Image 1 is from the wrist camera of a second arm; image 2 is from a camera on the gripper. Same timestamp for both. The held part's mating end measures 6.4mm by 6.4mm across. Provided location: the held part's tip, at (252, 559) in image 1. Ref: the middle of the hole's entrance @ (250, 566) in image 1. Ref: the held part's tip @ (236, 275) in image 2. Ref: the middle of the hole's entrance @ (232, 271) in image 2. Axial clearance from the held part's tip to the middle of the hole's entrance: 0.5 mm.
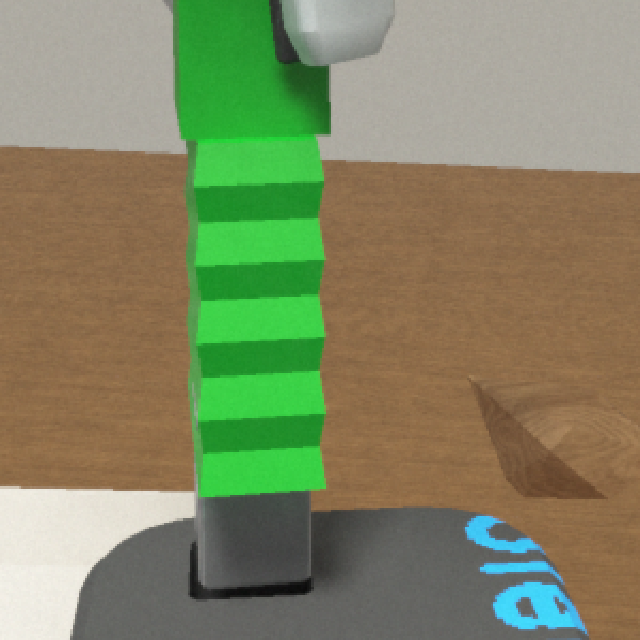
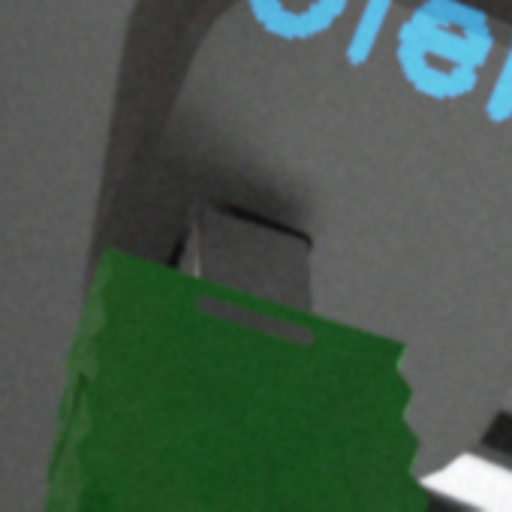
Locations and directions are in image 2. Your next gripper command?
Turn the held part 4 degrees clockwise, as seen from its back end. Then slide it straight in.

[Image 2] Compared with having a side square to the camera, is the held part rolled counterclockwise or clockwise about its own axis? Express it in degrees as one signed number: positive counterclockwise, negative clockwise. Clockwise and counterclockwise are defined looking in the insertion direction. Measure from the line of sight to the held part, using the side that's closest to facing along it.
-18
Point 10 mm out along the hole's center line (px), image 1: (247, 404)
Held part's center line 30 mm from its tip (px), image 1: (245, 58)
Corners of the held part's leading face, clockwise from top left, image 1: (195, 537), (299, 529), (312, 582), (200, 591)
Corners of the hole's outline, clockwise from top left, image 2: (197, 190), (317, 237), (267, 351), (148, 305)
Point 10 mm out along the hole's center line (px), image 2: (230, 373)
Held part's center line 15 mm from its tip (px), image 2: (234, 438)
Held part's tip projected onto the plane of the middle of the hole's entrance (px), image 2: (236, 270)
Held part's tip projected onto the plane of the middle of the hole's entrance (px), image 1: (252, 567)
